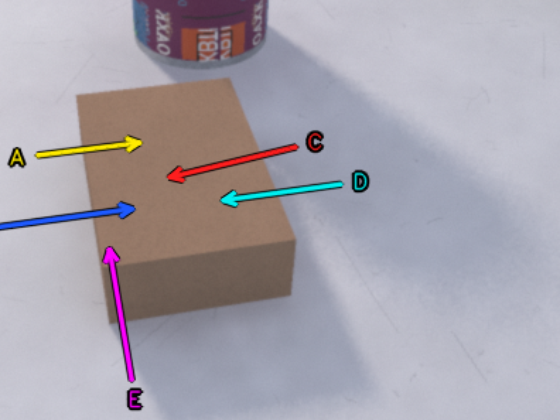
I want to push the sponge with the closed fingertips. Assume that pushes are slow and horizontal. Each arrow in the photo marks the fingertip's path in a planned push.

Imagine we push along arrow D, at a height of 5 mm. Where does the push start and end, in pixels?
From [340, 184] to [223, 200]

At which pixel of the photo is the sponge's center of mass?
[175, 188]

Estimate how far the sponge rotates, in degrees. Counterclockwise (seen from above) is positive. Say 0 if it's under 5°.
0
